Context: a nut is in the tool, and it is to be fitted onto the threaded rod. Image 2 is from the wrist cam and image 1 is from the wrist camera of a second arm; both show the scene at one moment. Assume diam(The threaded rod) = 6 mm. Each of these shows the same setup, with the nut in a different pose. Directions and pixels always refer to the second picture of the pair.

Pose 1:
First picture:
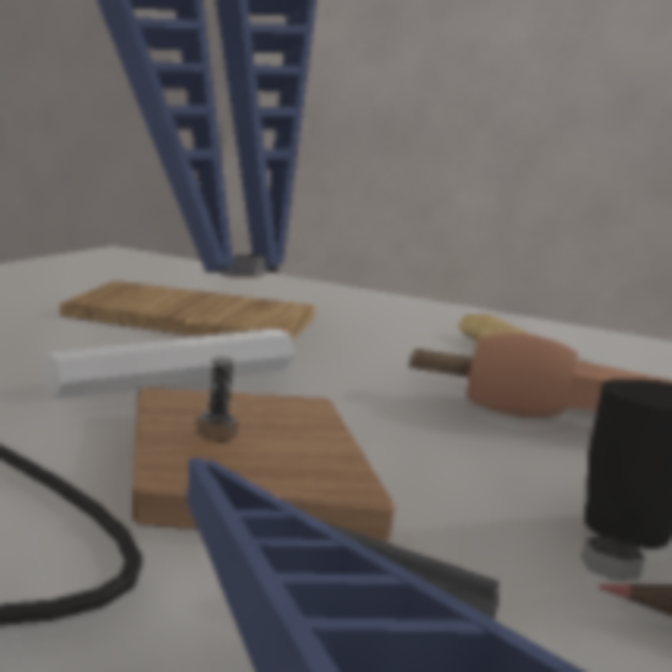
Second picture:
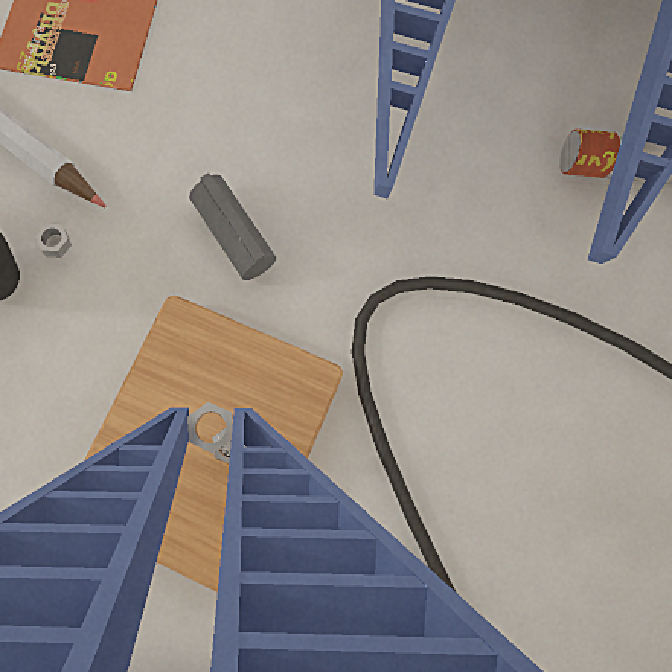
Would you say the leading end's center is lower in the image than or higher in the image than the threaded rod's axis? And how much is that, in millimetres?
Lower, 0.3 mm
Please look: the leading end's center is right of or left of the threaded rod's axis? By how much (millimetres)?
Left, 3.3 mm
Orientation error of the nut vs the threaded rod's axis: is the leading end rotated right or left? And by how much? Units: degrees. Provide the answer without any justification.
0°
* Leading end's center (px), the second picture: [211, 428]
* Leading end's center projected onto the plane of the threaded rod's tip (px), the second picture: [216, 439]
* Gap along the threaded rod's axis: 21.7 mm

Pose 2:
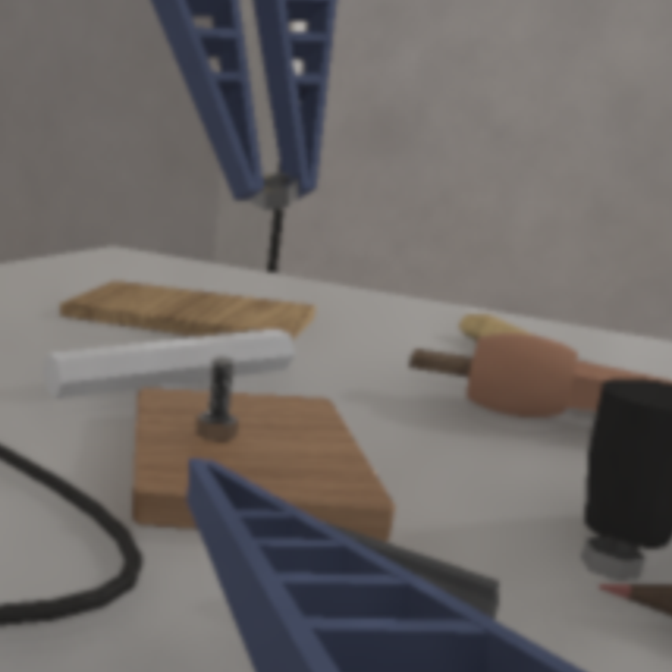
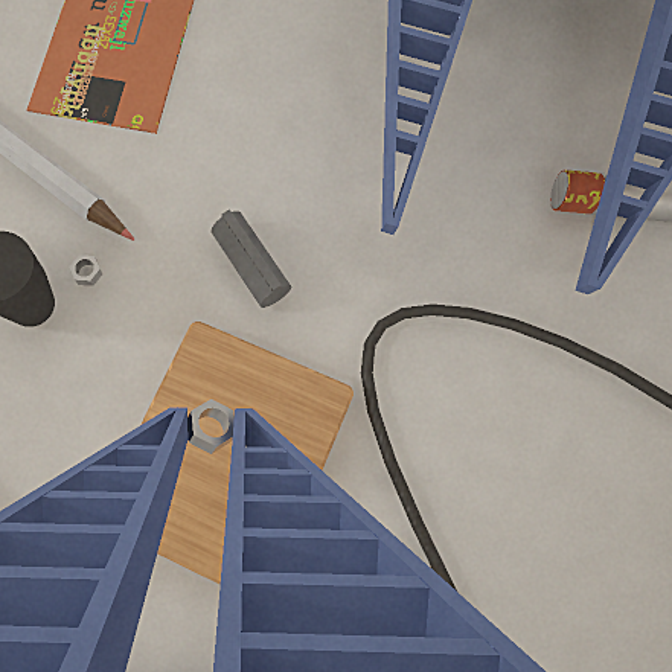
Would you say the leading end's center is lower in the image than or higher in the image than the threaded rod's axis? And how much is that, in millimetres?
Lower, 0.1 mm
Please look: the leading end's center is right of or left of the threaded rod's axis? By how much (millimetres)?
Left, 10.2 mm
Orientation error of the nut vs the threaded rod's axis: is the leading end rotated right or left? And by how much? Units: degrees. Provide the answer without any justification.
Left, 17°
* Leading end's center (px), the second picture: [208, 431]
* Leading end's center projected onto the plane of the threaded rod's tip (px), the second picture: [216, 453]
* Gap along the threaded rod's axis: 40.2 mm

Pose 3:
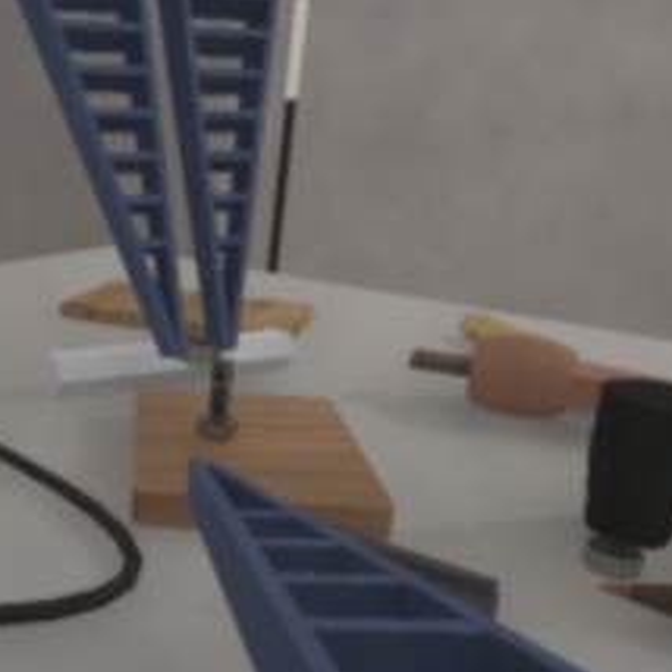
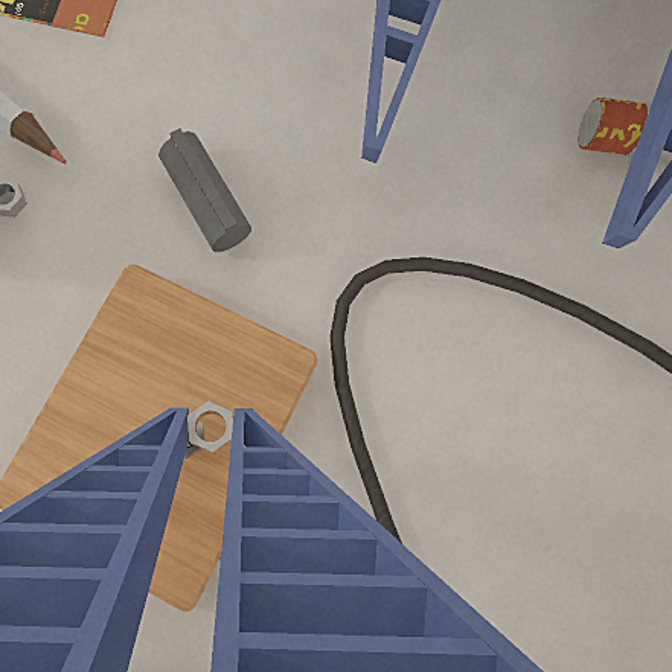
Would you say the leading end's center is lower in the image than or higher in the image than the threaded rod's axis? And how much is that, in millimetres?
Lower, 0.3 mm
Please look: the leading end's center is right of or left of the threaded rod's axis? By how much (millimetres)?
Right, 7.7 mm
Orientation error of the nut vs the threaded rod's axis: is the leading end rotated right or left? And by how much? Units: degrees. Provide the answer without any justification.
0°
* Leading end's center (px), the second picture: [211, 429]
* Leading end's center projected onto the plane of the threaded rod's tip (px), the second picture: [211, 429]
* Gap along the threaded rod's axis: 0.4 mm

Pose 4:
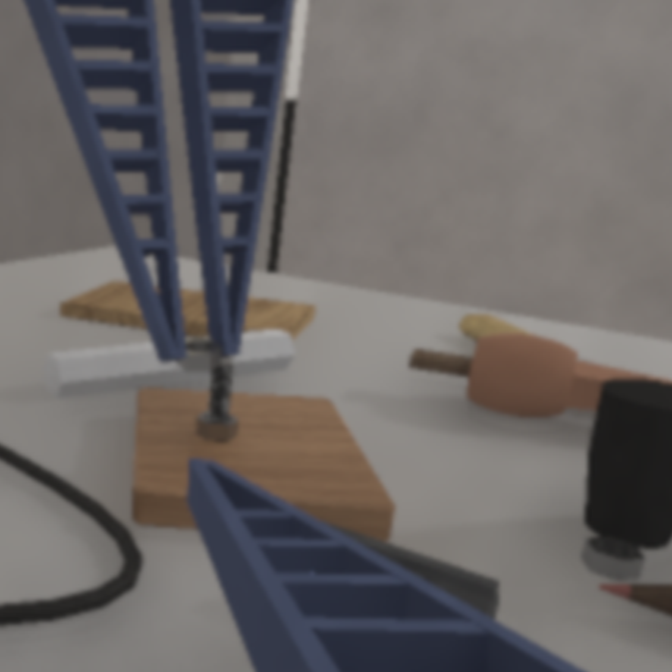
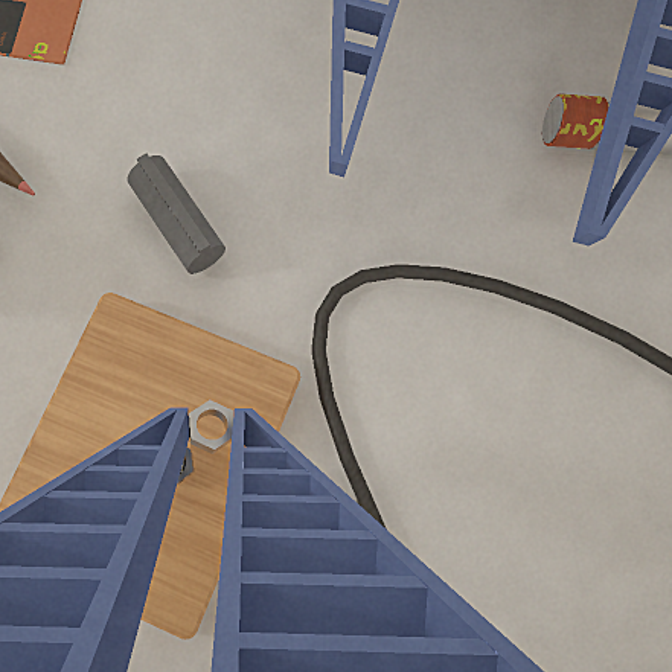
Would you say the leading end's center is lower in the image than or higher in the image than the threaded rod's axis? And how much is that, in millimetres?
Higher, 6.1 mm
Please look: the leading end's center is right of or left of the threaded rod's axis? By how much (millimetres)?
Right, 10.3 mm
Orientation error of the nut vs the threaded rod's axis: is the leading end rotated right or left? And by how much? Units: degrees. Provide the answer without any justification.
Left, 8°
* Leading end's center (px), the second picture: [210, 430]
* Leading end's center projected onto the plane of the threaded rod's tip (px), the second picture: [210, 430]
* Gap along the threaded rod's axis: 1.3 mm

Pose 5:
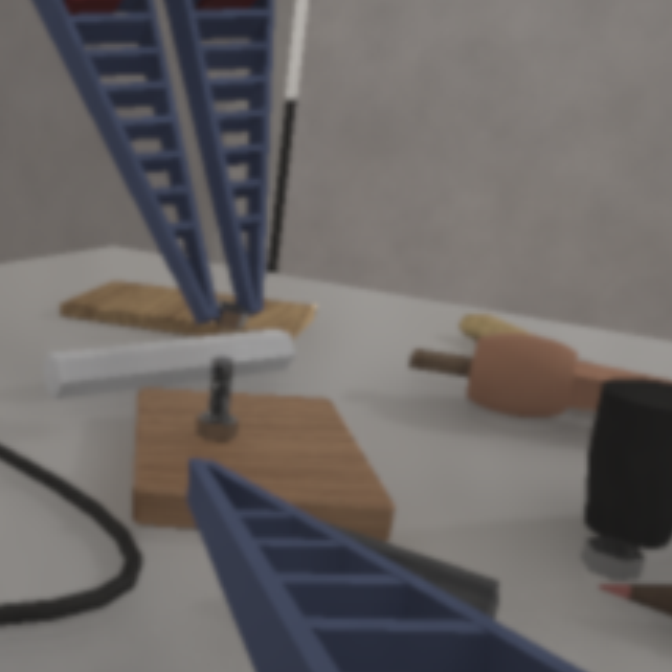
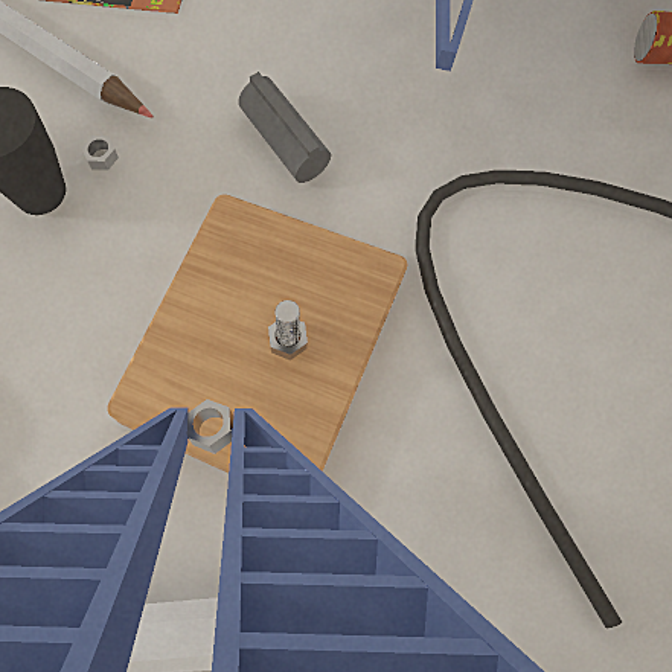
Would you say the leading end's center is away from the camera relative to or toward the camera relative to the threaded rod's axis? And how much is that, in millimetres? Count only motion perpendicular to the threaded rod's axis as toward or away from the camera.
Toward, 25.5 mm
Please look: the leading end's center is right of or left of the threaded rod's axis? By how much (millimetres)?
Left, 21.9 mm
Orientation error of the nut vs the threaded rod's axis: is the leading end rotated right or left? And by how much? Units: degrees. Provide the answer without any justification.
Right, 6°
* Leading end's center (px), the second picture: [213, 431]
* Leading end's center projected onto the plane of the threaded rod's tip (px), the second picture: [214, 432]
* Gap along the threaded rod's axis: 1.5 mm
